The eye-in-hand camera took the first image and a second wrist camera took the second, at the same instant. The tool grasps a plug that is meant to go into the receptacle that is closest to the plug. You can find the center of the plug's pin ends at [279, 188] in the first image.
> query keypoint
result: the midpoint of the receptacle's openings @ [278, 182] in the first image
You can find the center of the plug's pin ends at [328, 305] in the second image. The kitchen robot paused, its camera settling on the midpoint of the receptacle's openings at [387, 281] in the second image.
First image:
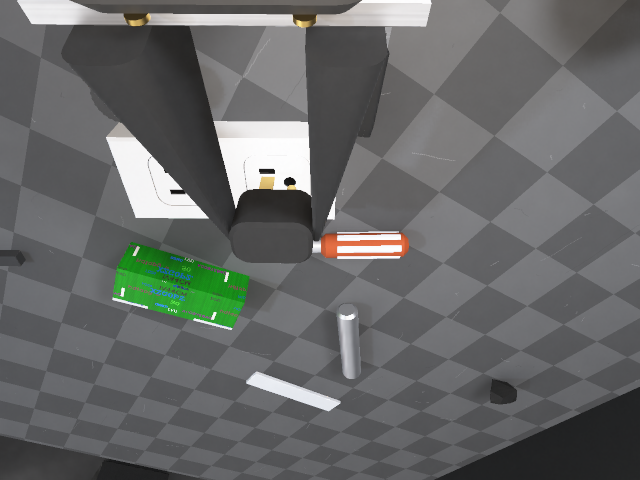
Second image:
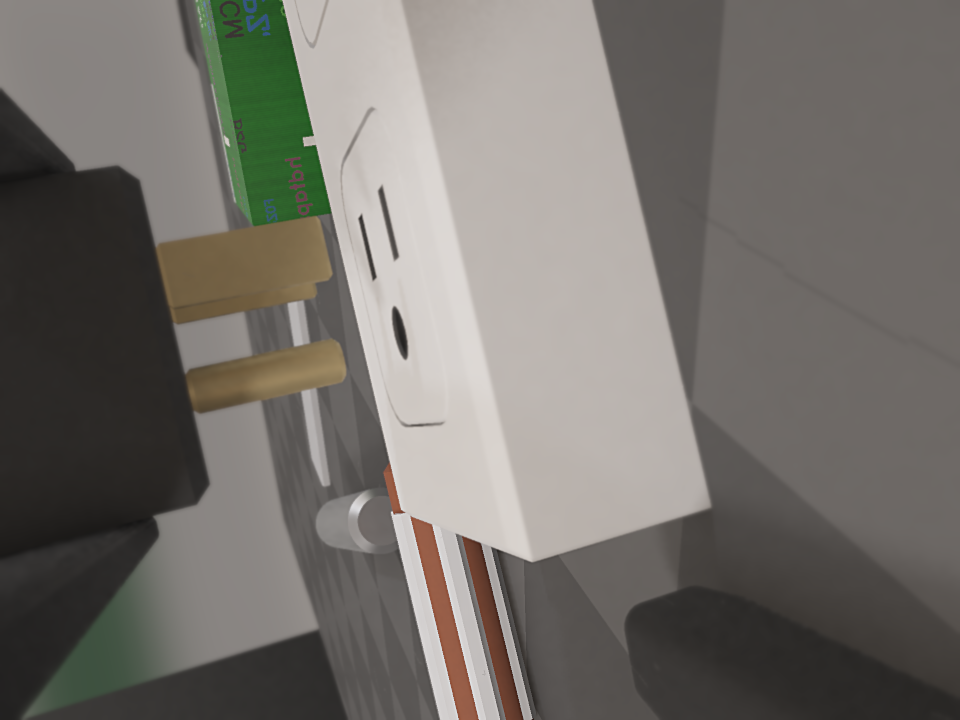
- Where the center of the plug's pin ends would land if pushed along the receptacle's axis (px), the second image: [392, 293]
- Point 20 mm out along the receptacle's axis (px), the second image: [203, 317]
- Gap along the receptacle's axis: 7.1 mm
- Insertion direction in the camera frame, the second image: [0.93, -0.22, 0.30]
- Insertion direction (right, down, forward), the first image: [0.01, -0.66, 0.76]
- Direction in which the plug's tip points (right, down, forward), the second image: [0.93, -0.22, 0.30]
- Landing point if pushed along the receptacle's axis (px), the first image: [281, 180]
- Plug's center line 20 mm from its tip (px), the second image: [134, 344]
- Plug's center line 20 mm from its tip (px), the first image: [276, 213]

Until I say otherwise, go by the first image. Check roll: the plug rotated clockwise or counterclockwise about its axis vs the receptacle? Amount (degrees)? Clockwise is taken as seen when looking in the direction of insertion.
0°
